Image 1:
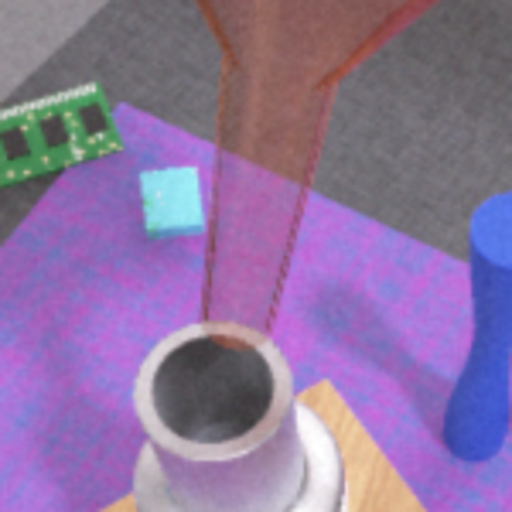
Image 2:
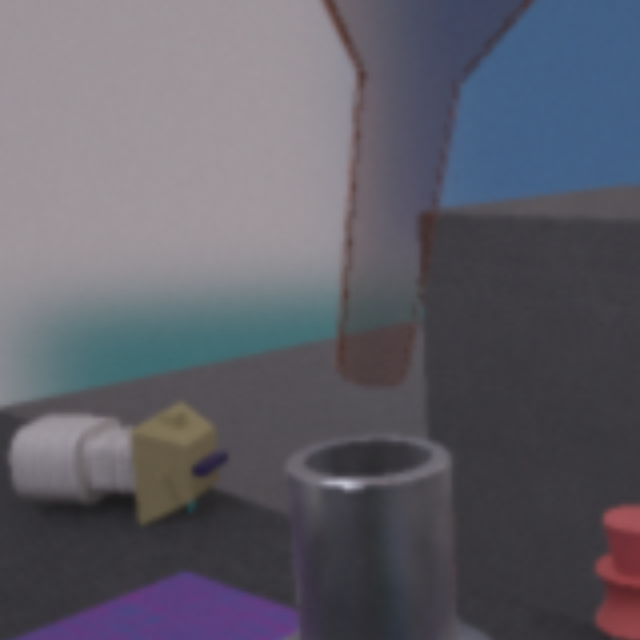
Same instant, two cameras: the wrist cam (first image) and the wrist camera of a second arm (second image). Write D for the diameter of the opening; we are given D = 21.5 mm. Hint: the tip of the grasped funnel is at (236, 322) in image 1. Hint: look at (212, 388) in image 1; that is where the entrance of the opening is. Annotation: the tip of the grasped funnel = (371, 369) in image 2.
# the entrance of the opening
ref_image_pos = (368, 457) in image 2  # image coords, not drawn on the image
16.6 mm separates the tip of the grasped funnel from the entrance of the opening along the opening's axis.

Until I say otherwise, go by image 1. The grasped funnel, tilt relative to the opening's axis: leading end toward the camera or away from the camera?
Toward
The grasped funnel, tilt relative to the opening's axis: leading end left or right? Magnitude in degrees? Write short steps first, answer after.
Leading end at (236, 322)
50 mm back along its center line: (287, 34)
If it were straight, that would be at (185, 89)
The difference has a component of 115.5 px right
At about 8.35 px/mm, that's 115.5 / 8.35 = 13.8 mm
Its top leans asin(13.8 / 50) = 16° that way, so its leading end points left
Final answer: Left, 16°
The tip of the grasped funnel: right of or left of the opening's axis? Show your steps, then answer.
Leading end at (236, 322), opening at (212, 388)
Gap along the axis ≈ 16.6 mm
Pushed straight in, it lands at (247, 373)
Its miss has a component of 37.5 px right
Scale that way ≈ 5.75 px/mm
Offset = 37.5 / 5.75 = 6.5 mm
Final answer: Right
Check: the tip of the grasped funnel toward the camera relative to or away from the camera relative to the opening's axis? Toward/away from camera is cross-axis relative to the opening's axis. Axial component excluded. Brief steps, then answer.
Image 1: leading end at (236, 322), opening at (212, 388)
Image 2: leading end at (371, 369), opening at (368, 457)
Let g be the gap along the axis, d the offset away from image 1's camera, and s the offset to the right in image 1
s ≈ 6.5 mm
In image 1 it looks 9.1 mm out along the axis: 0.5 g + 0.87 d - 0.03 s = 9.1
In image 2 it looks 14.0 mm out along the axis: 0.96 g - 0.29 s = 14.0
Solving: g = 16.5 mm, d = 1.2 mm
Final answer: Away
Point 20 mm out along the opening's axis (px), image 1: (194, 326)
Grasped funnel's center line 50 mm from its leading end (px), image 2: (411, 52)
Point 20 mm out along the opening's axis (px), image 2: (361, 341)
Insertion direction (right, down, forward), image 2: [0.05, 0.97, 0.26]
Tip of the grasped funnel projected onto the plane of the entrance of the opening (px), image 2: (376, 468)
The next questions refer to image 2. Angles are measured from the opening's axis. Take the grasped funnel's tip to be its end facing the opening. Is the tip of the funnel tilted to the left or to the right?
The tip is tilted to the left.
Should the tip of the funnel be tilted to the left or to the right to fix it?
The tip should be tilted to the right.
